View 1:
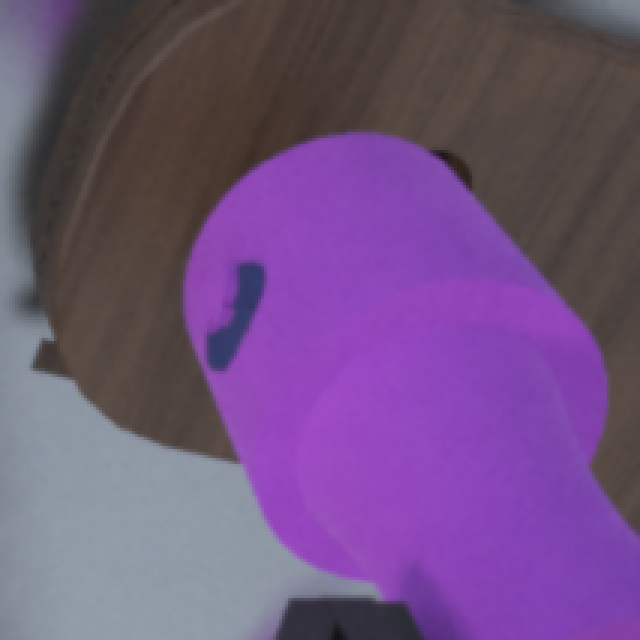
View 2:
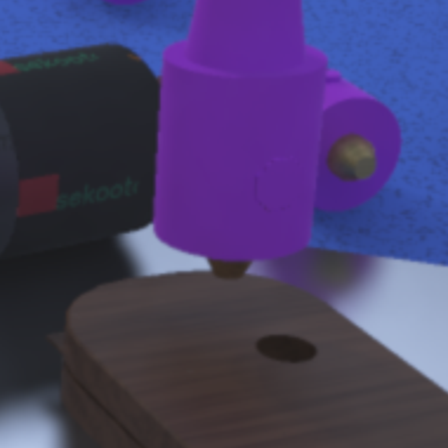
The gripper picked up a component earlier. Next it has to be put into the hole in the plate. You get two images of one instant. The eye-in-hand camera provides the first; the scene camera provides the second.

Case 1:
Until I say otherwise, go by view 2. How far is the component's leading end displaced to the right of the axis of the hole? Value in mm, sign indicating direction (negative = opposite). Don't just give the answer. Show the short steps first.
Tip at (228, 273), hole at (286, 348)
Gap along the axis ≈ 7.2 mm
Pushed straight in, it lands at (222, 319)
Its miss has a component of 66.8 px to the left
Scale that way ≈ 7.16 px/mm
Offset = 66.8 / 7.16 = 9.3 mm
Final answer: -9.3
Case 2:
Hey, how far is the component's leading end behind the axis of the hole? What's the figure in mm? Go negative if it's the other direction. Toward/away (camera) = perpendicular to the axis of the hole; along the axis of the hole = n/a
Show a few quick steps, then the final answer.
View 2: tip at (228, 273), hole at (286, 348)
View 1: tip at (308, 245), hole at (420, 201)
Let g be the gap along the axis, d the offset away from view 2's camera, and s the offset to the right in view 2
s ≈ -9.3 mm
In view 2 it looks 9.4 mm out along the axis: 0.9 g + 0.44 d + 0.01 s = 9.4
In view 1 it looks -3.6 mm out along the axis: 0.52 g - 0.84 d + 0.16 s = -3.6
Solving: g = 7.2 mm, d = 6.9 mm
Final answer: 6.9
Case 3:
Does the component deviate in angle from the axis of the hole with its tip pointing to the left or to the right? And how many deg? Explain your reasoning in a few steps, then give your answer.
Tip at (228, 273)
30 mm back along its center line: (243, 67)
If it were straight, that would be at (254, 71)
The difference has a component of 10.7 px to the left
At about 7.53 px/mm, that's 10.7 / 7.53 = 1.4 mm
Its rear end leans asin(1.4 / 30) = 3° that way, so its tip points to the right
Final answer: Right, 3°
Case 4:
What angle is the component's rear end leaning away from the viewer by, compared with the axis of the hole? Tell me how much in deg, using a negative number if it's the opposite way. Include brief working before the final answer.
Tip at (228, 273)
30 mm back along its center line: (243, 67)
If it were straight, that would be at (254, 71)
The difference has a component of 2.4 px away from the viewer
At about 2.28 px/mm, that's 2.4 / 2.28 = 1.1 mm
Its rear end leans asin(1.1 / 30) = 2° that way, so its tip points toward the viewer
Final answer: 2
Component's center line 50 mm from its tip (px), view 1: (526, 610)
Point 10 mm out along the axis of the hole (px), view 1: (465, 248)
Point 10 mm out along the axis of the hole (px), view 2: (295, 283)
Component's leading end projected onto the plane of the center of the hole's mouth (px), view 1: (282, 211)
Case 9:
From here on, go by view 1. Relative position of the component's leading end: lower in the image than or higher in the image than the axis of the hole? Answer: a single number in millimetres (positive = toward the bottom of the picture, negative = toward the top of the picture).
0.6
